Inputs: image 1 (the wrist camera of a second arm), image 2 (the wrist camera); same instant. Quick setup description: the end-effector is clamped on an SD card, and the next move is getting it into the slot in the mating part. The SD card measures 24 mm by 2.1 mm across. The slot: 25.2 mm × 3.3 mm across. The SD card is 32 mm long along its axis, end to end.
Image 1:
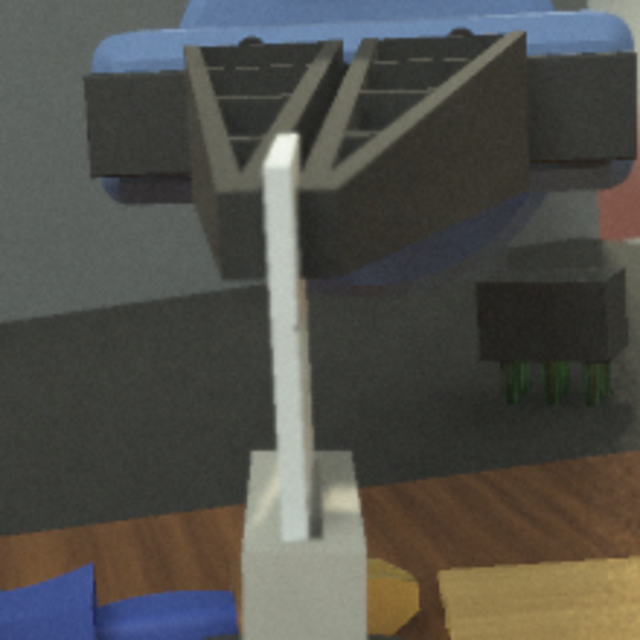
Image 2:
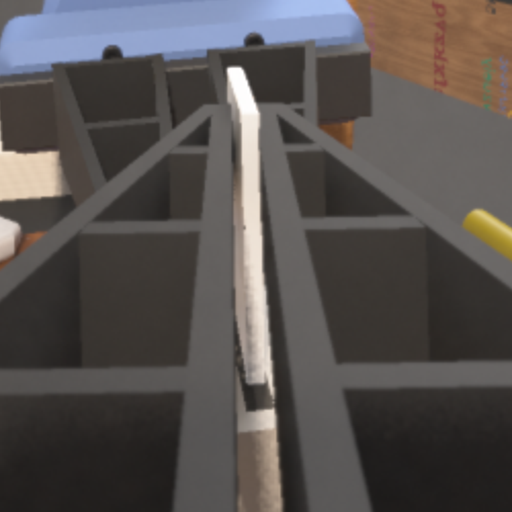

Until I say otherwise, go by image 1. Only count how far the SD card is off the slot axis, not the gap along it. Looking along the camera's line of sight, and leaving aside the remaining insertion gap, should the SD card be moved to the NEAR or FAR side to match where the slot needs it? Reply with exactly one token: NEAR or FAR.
FAR
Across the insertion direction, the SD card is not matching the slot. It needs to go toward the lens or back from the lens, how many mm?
Back from the lens, 2 mm.
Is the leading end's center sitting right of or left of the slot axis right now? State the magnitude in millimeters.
0 mm
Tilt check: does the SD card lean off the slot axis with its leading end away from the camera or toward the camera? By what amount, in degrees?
3.0 degrees away
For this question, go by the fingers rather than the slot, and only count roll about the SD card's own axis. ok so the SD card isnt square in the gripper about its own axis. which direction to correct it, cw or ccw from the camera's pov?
cw
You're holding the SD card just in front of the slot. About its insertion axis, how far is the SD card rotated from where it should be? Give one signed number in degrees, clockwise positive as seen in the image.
+2.1°
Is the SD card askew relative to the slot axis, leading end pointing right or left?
right
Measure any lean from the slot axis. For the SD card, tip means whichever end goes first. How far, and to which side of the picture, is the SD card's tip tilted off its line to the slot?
2.7° to the right
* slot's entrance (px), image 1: [302, 496]
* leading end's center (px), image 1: [299, 493]
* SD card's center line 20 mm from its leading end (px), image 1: [289, 281]
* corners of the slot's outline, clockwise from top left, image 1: [285, 460], [318, 460], [323, 539], [284, 539]
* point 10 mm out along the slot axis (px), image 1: [303, 391]
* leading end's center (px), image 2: [247, 335]
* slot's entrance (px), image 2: [247, 350]
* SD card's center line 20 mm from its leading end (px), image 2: [243, 180]
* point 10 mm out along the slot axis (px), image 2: [242, 274]
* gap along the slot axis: 1 mm
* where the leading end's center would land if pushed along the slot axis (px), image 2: [247, 342]
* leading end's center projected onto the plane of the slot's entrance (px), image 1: [299, 502]
